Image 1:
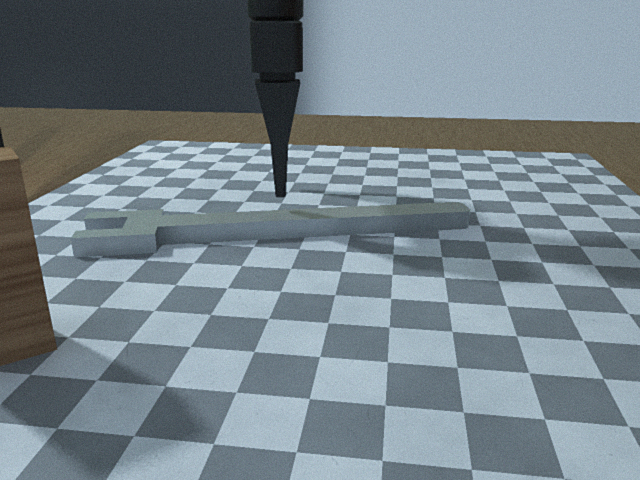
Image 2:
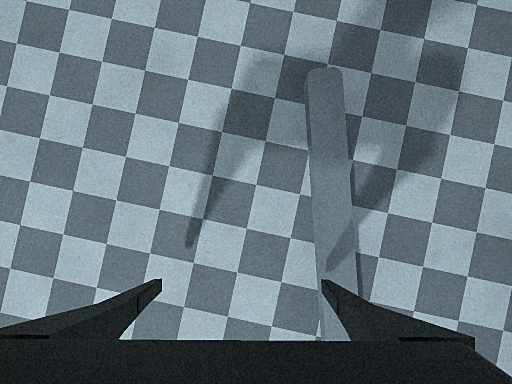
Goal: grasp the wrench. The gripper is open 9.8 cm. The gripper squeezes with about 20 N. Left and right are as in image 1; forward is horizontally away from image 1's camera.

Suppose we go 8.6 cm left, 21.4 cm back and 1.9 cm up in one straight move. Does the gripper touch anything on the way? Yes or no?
No
